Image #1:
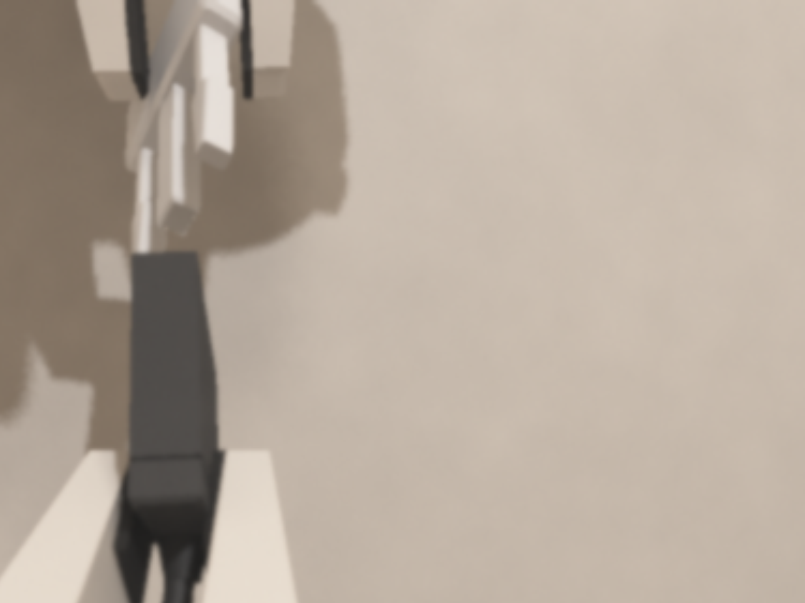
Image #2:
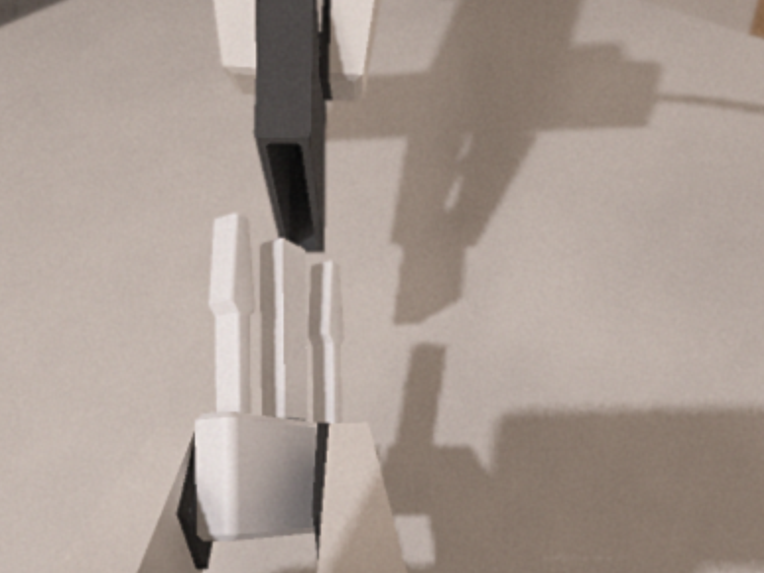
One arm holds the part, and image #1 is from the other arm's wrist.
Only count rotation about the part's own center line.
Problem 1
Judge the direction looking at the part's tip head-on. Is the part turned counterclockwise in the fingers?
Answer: No
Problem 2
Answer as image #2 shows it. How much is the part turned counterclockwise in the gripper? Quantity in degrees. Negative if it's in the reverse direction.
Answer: 31
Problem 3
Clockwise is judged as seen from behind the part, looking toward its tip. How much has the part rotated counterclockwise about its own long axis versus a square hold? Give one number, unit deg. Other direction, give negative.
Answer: 31
